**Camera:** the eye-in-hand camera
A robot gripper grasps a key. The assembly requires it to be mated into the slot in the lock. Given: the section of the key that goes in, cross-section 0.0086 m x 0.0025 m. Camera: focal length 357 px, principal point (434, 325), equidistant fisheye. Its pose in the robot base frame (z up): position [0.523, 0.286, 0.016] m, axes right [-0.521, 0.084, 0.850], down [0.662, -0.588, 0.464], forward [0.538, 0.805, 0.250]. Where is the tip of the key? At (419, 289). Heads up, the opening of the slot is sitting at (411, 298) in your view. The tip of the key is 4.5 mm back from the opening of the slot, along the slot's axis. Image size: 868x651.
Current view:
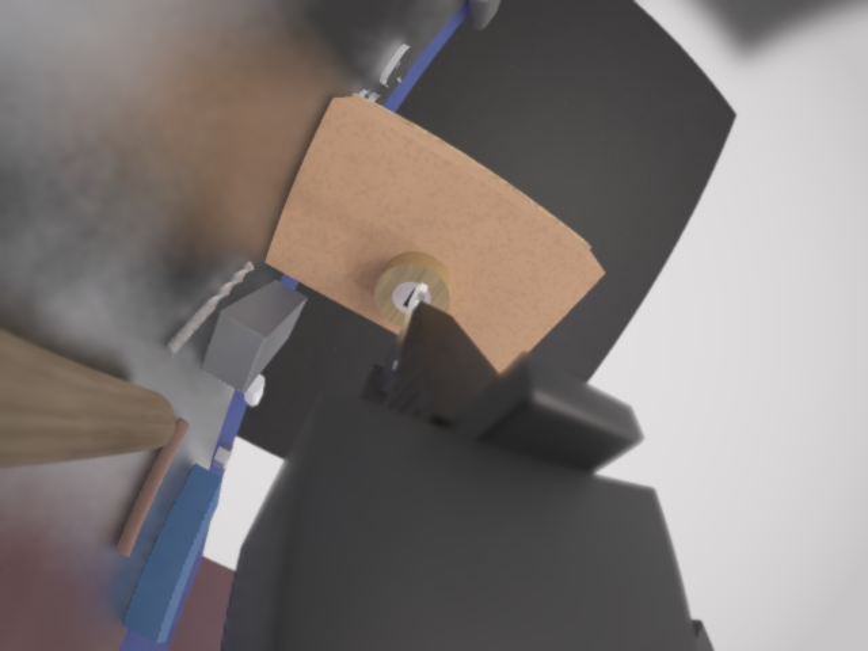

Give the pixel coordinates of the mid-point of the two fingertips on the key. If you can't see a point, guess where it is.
(407, 345)
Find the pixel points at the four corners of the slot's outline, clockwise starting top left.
(414, 288), (421, 292), (409, 308), (402, 305)
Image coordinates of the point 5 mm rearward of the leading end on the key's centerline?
(418, 296)
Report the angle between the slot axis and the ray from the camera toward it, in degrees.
33°
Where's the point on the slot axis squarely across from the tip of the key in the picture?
(409, 305)
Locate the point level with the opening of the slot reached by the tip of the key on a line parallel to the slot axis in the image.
(421, 283)
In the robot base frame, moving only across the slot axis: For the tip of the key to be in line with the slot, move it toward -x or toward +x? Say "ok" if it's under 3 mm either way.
+x
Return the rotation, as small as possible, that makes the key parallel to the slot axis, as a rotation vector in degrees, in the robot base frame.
[0, 0, 0]
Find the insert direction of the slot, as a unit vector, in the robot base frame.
[0.00, 1.00, 0.00]
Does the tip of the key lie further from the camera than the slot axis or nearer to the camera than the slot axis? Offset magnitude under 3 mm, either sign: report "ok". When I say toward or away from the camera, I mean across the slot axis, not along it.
nearer
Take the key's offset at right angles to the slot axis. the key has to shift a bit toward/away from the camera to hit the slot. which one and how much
away, 7.6 mm
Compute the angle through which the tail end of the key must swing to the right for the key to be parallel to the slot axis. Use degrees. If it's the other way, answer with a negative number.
0
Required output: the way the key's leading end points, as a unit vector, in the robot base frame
[0.00, 1.00, 0.00]
